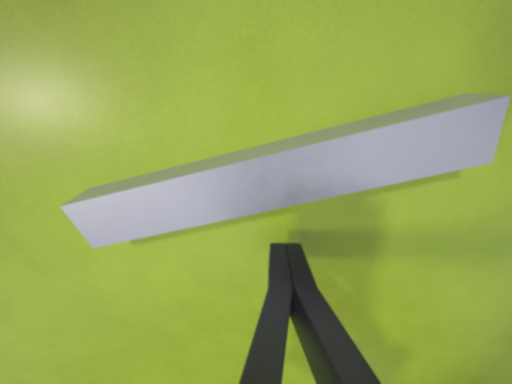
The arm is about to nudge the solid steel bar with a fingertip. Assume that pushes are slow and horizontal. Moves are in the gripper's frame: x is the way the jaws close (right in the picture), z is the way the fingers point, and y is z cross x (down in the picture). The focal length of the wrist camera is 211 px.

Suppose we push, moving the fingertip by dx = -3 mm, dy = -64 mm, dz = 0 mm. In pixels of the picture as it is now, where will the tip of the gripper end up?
[289, 124]

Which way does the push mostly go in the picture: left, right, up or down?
up

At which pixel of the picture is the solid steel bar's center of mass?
[263, 177]

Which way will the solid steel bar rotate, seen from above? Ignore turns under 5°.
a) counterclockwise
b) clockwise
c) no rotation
a
